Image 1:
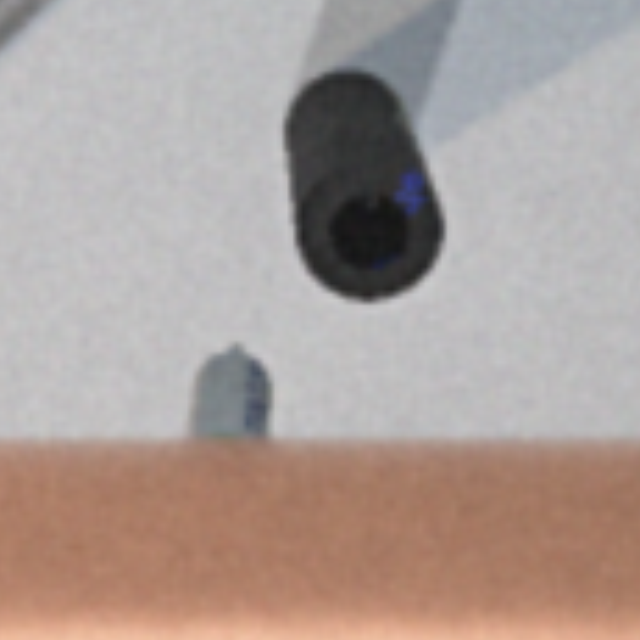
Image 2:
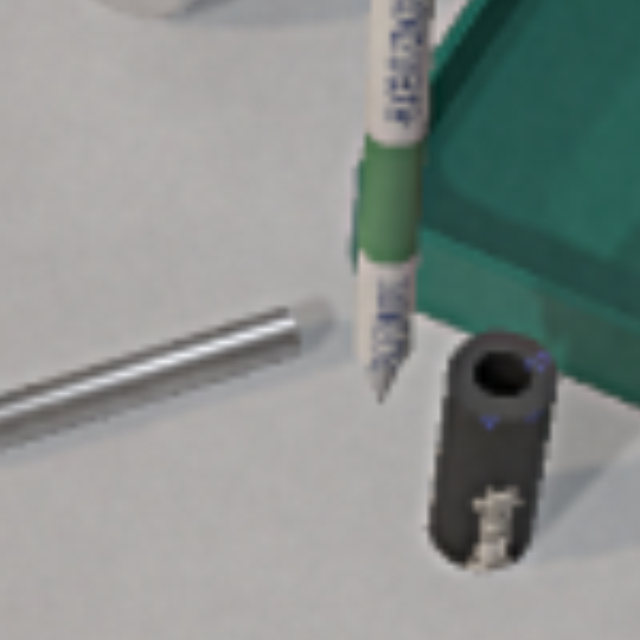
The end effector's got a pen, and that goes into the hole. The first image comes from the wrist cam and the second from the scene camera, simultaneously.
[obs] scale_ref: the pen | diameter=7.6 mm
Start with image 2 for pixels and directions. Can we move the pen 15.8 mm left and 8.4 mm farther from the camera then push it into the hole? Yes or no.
No. That move goes the wrong way. Swing the pen's back end 3° closer to the camera, pivoting on its leading end. Move the pen 15.8 mm right and 8.4 mm farther from the camera. Then push it straight in.
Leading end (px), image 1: (236, 347)
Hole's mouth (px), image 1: (369, 231)
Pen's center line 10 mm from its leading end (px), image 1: (232, 384)
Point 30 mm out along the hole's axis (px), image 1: (397, 349)
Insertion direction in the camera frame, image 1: [0.03, -0.27, 0.96]
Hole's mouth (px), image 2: (502, 374)
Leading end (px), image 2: (379, 402)
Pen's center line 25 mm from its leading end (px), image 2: (387, 274)
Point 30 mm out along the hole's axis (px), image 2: (524, 228)
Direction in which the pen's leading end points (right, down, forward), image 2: [-0.02, 0.58, 0.82]
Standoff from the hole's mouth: 1.4 mm
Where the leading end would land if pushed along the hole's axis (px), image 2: (379, 408)
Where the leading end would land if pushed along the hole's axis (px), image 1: (236, 341)
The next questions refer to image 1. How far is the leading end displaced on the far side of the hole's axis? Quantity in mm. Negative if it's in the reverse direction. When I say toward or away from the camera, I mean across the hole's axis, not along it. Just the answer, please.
10.2
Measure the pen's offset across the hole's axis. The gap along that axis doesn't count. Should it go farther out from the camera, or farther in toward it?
Farther in toward the camera, 10.2 mm.
